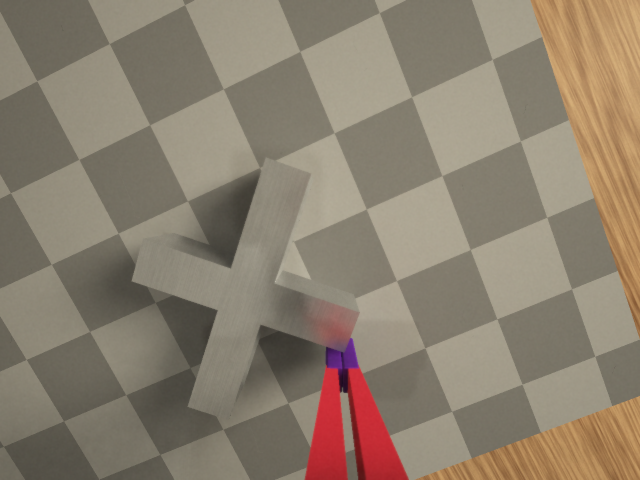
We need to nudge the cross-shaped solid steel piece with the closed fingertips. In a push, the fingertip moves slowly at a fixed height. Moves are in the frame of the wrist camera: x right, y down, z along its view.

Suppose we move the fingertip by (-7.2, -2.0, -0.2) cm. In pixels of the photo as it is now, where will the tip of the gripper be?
(214, 313)

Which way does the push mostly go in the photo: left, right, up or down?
left

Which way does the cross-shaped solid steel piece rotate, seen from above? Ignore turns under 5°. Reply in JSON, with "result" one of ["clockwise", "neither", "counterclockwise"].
{"result": "clockwise"}

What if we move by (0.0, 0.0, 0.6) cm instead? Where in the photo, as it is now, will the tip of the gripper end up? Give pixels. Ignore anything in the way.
(338, 344)

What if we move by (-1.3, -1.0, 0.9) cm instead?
(316, 326)
